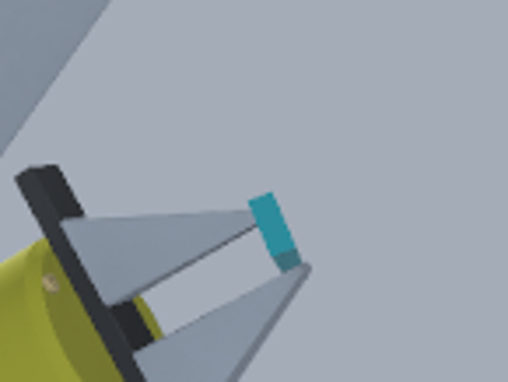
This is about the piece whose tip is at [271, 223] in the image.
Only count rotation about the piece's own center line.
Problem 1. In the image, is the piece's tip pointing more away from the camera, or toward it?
toward
